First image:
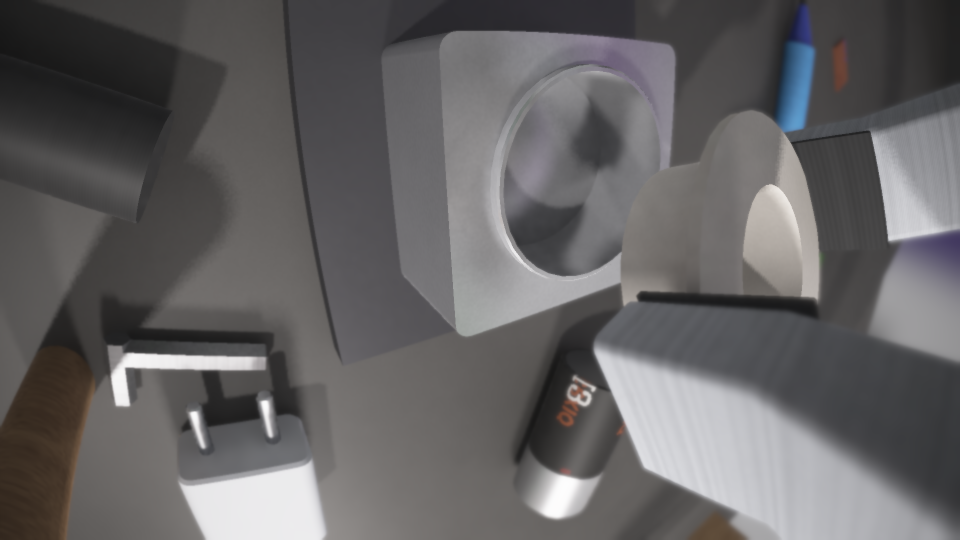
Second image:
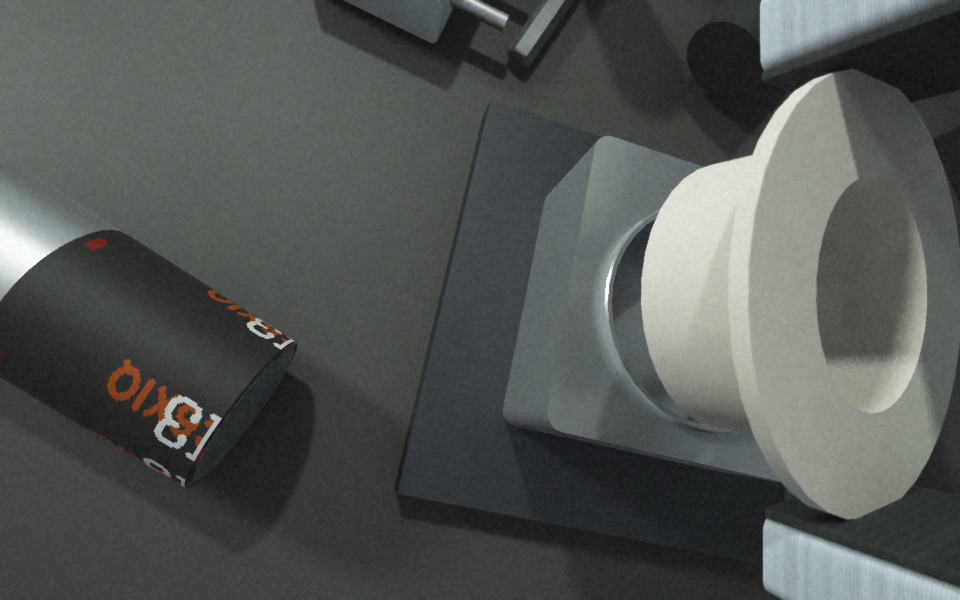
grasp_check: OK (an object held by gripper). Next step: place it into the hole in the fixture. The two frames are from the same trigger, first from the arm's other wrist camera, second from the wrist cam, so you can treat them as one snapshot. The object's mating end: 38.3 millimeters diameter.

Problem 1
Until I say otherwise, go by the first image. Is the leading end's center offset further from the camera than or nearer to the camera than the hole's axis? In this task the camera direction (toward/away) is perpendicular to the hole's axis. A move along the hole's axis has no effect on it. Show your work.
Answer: The first image: leading end at (686, 270), hole at (593, 177)
The second image: leading end at (731, 295), hole at (714, 312)
Let g be the gap along the axis, d the offset away from the first image's camera, and s the offset downward in the first image
s ≈ 9.9 mm
In the first image it looks 22.0 mm out along the axis: 0.71 g + 0.7 d - 0.05 s = 22.0
In the second image it looks 2.9 mm out along the axis: 0.61 g - 0.62 d - 0.49 s = 2.9
Solving: g = 22.3 mm, d = 9.5 mm
Final answer: further
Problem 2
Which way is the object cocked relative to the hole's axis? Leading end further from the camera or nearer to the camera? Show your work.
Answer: If it were straight, the object would be seen about 60° from end-on
It's seen about 57° from end-on
Its tail end leans 60 - 57 = 3° nearer to the camera, so its leading end points further from the camera
Final answer: further
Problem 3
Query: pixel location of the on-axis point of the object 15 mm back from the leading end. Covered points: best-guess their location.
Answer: (758, 270)
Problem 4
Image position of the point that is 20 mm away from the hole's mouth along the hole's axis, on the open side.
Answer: (670, 204)
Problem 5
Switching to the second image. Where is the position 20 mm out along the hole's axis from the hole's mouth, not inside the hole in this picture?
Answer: (795, 292)
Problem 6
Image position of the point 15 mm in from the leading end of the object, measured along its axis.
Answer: (844, 294)
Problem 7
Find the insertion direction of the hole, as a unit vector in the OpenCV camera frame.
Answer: [-0.22, 0.19, 0.96]
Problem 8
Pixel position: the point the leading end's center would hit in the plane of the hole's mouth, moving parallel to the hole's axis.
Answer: (651, 318)
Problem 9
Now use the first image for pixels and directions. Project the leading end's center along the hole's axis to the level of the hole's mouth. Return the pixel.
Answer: (605, 232)
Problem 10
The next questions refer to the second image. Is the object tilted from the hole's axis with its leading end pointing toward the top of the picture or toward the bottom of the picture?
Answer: up
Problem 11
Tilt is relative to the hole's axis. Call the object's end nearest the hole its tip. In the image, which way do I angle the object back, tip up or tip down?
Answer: Tip down
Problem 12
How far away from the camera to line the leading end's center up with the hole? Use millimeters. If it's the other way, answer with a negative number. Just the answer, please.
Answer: 13.5
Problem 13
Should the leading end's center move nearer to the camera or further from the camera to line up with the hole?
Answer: further
